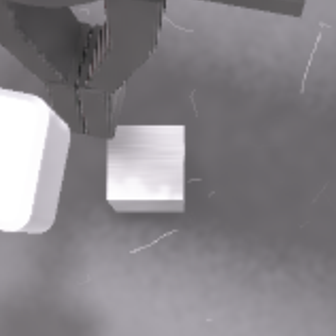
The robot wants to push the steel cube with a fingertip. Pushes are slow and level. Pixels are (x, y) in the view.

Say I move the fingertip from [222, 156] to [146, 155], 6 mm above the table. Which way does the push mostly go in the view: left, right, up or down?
left

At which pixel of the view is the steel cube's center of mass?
[148, 170]

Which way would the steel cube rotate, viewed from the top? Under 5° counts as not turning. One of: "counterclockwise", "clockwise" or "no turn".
counterclockwise
